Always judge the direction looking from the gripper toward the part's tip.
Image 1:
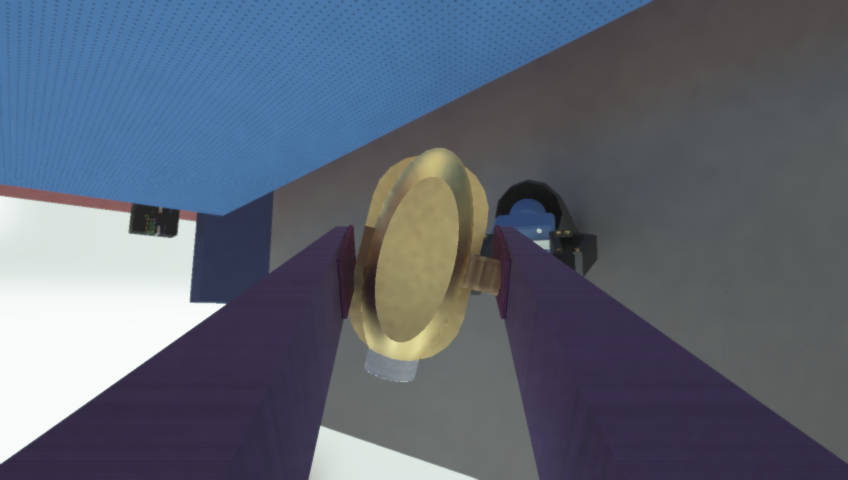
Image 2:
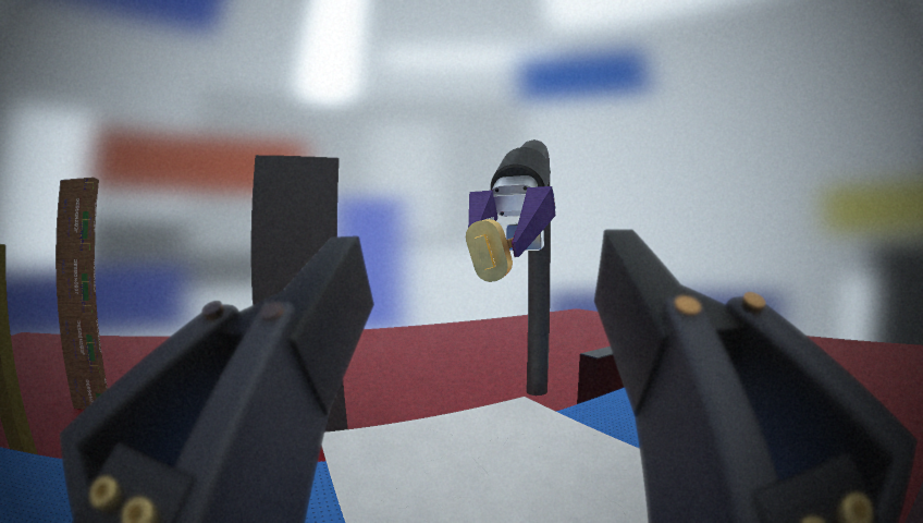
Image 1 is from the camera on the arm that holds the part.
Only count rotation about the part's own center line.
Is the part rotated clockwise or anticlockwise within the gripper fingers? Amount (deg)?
Clockwise, 14°
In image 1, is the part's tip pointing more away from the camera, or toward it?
Away
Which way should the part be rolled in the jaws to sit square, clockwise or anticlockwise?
Anticlockwise
